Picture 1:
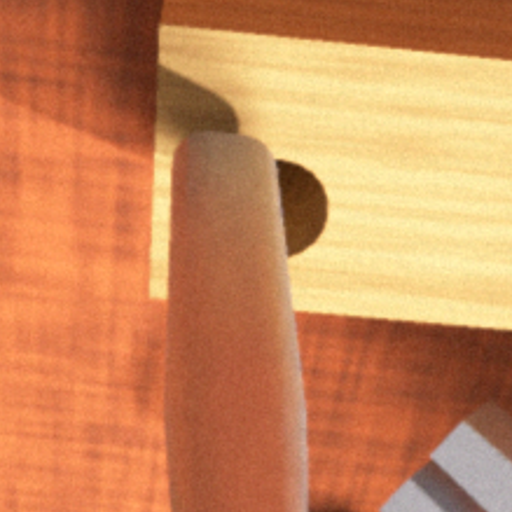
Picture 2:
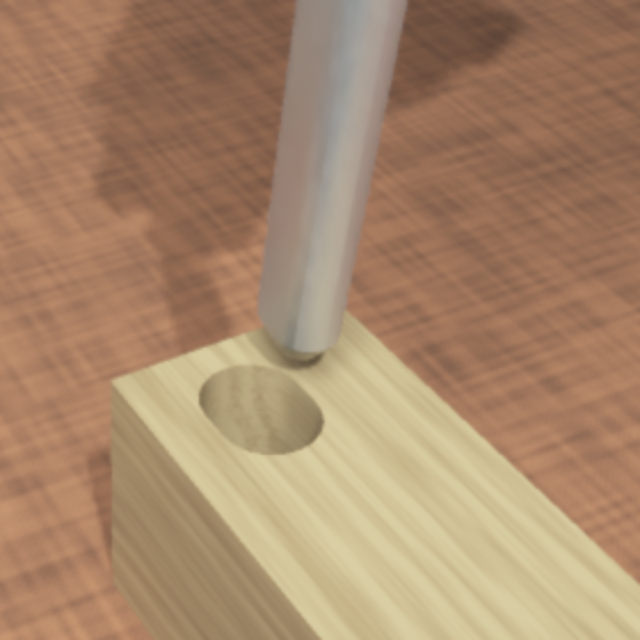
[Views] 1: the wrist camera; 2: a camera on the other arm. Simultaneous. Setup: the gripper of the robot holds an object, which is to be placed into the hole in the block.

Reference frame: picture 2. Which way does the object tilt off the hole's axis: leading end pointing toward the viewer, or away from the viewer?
Away
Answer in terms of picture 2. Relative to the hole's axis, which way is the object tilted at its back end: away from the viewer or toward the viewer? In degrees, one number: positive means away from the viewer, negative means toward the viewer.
-2
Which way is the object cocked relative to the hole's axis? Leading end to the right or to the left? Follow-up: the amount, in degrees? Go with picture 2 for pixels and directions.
1° left
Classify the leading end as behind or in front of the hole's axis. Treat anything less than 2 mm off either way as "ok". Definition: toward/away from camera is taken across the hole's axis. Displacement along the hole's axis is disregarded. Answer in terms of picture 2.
Behind
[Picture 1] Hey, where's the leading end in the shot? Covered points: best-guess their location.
(223, 156)
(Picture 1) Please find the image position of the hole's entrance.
(260, 209)
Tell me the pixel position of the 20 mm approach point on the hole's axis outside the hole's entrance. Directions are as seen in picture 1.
(261, 277)
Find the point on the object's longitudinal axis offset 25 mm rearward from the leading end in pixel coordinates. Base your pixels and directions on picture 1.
(227, 242)
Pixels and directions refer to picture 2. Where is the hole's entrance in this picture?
(260, 408)
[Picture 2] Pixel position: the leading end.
(294, 341)
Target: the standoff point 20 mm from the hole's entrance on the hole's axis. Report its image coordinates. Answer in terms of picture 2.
(272, 297)
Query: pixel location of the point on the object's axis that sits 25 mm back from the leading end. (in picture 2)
(318, 199)
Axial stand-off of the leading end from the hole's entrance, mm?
4.4 mm
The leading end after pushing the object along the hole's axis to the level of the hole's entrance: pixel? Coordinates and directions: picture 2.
(291, 364)
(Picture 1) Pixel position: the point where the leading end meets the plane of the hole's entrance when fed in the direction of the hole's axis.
(223, 142)
